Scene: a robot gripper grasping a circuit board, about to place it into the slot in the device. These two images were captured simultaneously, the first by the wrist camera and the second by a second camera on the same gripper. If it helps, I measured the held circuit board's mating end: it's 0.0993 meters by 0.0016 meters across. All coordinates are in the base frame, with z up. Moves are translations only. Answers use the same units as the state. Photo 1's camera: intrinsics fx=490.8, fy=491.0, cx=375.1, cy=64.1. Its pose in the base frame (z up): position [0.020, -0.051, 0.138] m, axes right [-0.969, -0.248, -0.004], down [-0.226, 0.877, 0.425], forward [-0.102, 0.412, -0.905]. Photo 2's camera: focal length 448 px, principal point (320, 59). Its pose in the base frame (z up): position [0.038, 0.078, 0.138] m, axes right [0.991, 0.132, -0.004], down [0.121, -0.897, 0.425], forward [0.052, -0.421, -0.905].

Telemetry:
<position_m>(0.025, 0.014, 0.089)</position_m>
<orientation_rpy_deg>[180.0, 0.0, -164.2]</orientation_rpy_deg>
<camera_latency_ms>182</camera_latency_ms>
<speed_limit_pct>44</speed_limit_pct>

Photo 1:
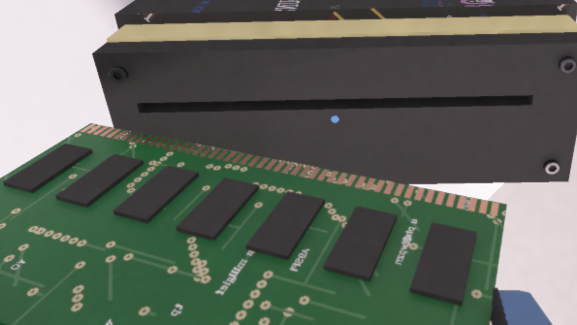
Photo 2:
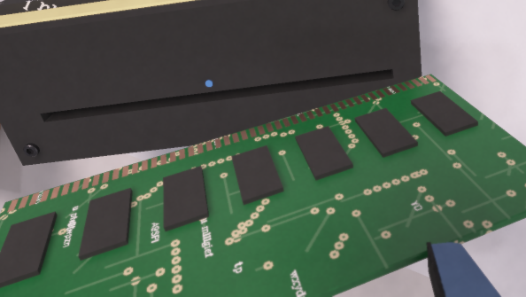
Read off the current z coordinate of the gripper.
0.089 m
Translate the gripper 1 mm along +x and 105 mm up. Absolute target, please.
(0.026, 0.014, 0.194)
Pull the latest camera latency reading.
182 ms
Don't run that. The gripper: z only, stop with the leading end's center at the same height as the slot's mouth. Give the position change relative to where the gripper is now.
(0.000, 0.000, -0.022)
